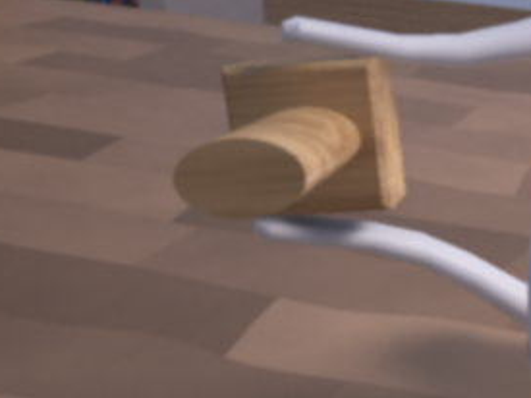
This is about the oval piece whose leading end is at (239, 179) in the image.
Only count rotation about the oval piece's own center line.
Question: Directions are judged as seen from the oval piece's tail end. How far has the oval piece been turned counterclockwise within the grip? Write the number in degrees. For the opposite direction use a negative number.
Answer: -16.5

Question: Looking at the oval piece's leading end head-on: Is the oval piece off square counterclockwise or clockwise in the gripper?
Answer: Counterclockwise
